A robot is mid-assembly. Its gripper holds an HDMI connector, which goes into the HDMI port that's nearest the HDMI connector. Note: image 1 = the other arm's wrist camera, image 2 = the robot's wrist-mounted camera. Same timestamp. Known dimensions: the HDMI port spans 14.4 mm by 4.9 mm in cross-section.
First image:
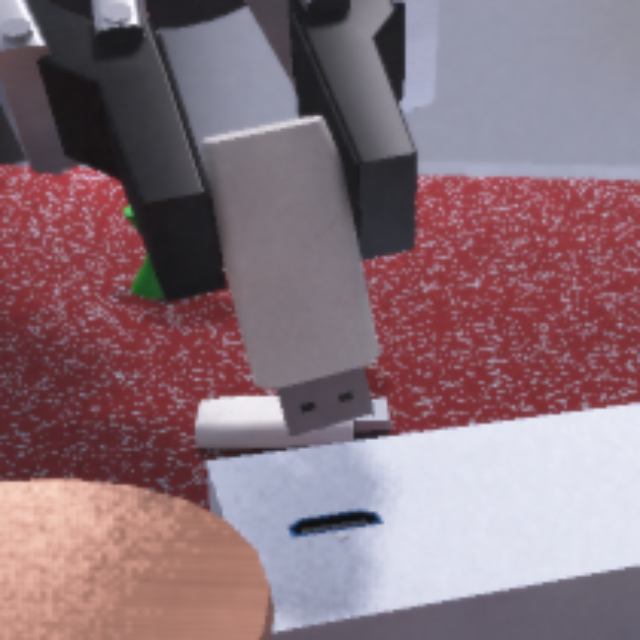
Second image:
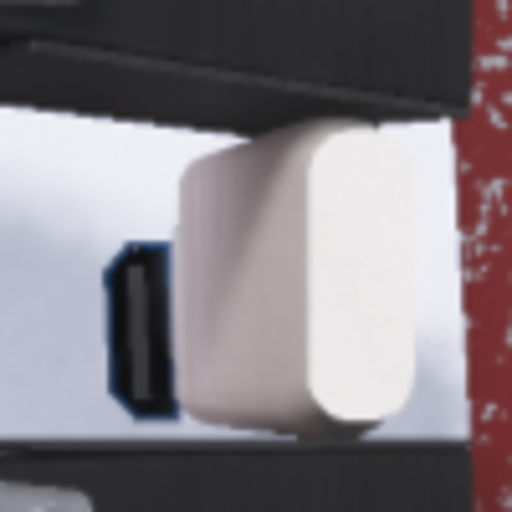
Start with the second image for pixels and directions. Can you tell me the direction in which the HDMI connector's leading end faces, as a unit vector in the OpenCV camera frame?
[-0.36, -0.03, 0.93]
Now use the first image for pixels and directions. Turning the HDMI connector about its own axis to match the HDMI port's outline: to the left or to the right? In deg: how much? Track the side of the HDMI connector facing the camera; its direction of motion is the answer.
Right, 1 degree
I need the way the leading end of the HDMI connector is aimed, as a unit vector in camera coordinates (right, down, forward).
[0.15, 0.91, 0.40]
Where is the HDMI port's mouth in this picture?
[334, 522]
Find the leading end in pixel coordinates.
[329, 421]
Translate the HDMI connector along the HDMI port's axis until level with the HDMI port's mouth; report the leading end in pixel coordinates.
[333, 522]
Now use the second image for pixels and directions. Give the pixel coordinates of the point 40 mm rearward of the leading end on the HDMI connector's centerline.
[332, 278]
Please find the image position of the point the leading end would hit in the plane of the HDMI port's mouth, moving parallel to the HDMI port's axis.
[141, 331]
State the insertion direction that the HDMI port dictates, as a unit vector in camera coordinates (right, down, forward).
[-0.41, 0.13, 0.90]
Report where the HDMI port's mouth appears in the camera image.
[141, 331]
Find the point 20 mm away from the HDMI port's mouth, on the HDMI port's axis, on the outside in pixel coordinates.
[204, 288]
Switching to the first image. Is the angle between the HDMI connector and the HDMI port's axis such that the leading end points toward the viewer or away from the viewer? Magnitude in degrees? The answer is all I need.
Toward, 1 degree
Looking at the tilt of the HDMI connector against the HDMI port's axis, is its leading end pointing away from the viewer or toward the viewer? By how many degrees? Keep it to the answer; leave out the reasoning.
Toward, 1 degree
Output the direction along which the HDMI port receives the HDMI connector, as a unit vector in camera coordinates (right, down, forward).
[-0.01, 0.92, 0.40]
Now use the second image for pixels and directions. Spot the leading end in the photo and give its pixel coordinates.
[199, 292]
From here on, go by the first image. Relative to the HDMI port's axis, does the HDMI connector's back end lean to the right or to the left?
Left
